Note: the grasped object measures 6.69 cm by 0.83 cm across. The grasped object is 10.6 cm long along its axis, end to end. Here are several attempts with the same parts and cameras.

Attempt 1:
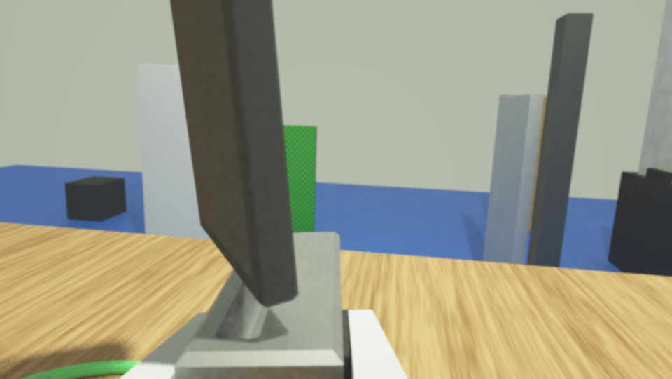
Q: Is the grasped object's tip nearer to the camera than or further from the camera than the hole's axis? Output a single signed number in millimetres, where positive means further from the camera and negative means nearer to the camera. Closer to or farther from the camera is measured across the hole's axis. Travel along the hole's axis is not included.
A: -3.8
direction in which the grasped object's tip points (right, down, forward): [0.07, 0.97, 0.22]
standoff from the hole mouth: 7.4 mm

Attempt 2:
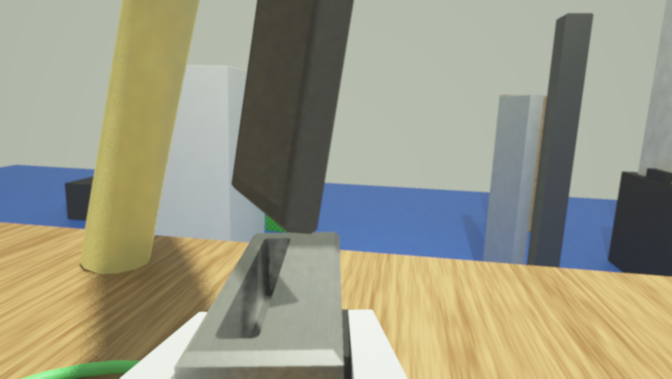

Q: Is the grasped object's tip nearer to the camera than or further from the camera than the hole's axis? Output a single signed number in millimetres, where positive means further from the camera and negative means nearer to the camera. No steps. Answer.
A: 9.6
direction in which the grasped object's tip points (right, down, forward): [-0.16, 0.98, 0.10]
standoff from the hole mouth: 17.3 mm

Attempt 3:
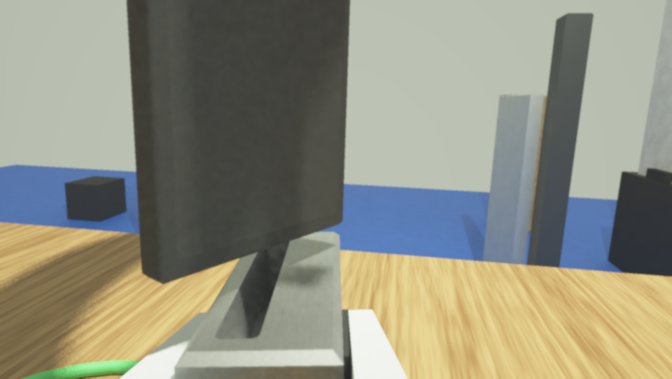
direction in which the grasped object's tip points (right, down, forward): [-0.03, 0.98, 0.19]
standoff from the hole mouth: 8.4 mm

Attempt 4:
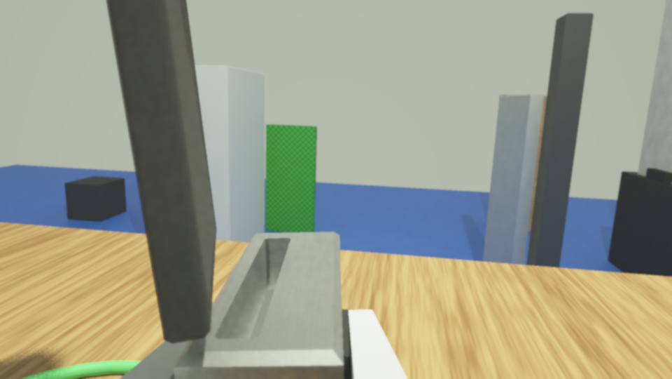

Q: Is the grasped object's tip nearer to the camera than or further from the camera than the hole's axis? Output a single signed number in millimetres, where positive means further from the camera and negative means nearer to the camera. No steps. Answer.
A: -7.7
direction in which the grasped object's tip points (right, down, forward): [0.07, 0.97, 0.22]
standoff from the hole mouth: 5.3 mm
